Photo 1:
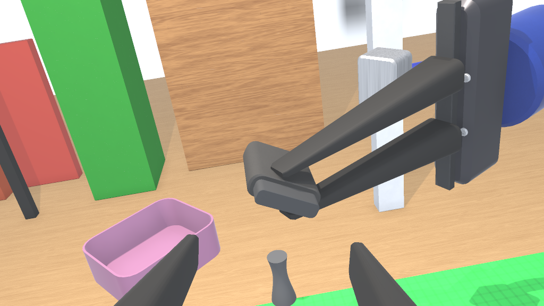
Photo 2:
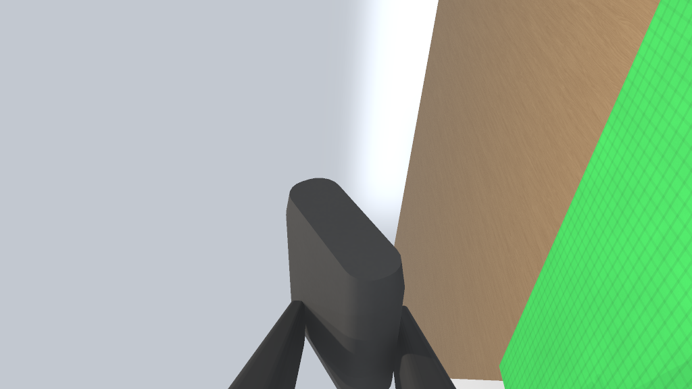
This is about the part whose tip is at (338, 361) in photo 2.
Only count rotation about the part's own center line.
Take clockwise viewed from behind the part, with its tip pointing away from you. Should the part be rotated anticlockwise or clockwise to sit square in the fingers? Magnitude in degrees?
Clockwise, 32°
